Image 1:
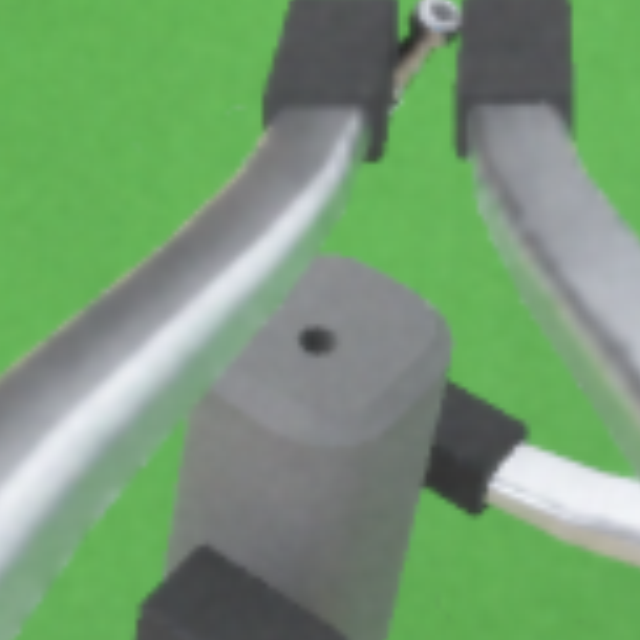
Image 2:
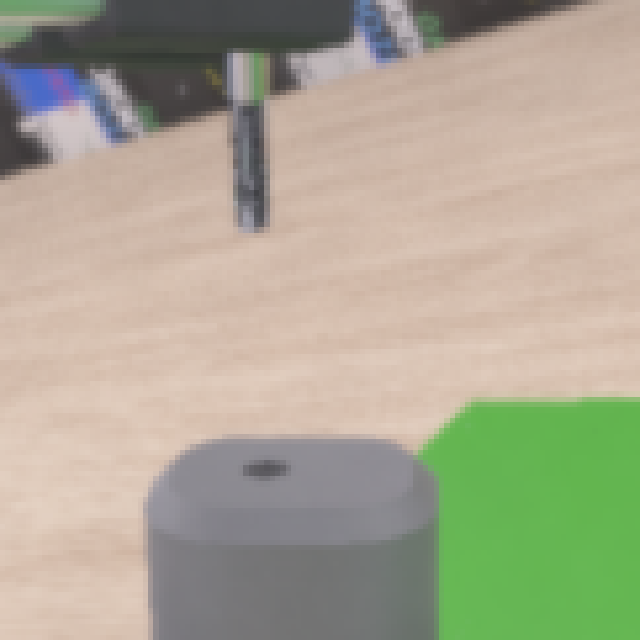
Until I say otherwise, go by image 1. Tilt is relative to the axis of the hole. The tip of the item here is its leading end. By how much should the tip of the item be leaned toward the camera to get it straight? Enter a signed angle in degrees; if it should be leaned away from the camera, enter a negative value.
8°
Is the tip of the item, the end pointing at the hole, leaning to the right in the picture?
No
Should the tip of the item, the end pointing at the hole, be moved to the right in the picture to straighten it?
Yes
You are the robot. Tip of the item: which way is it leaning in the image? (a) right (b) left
b
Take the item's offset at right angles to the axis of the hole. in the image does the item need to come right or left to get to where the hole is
right
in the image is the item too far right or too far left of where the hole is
too far left
